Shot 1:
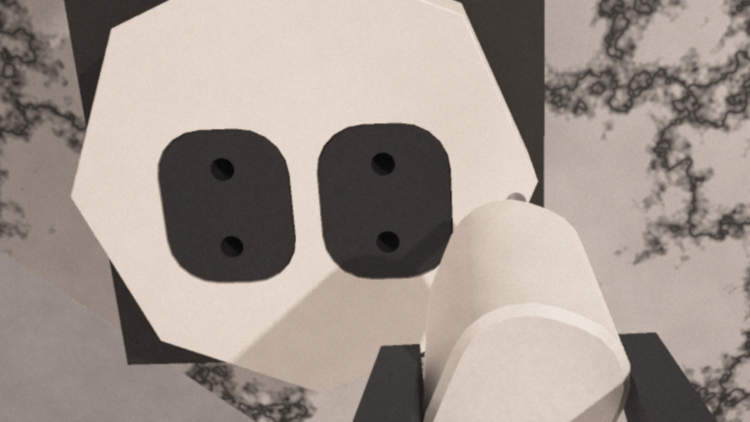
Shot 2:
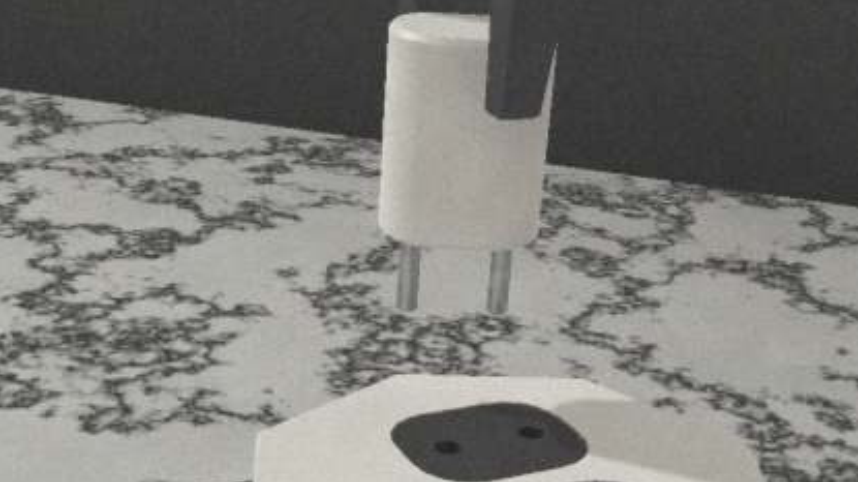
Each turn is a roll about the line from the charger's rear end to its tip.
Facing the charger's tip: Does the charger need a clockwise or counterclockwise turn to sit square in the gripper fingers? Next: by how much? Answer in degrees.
clockwise, 24.5°
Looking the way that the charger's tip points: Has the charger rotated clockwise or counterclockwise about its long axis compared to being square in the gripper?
clockwise
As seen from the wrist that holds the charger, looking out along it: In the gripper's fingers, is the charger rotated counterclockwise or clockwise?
clockwise
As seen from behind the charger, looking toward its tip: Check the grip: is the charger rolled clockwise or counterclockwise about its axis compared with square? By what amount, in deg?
clockwise, 24.5°
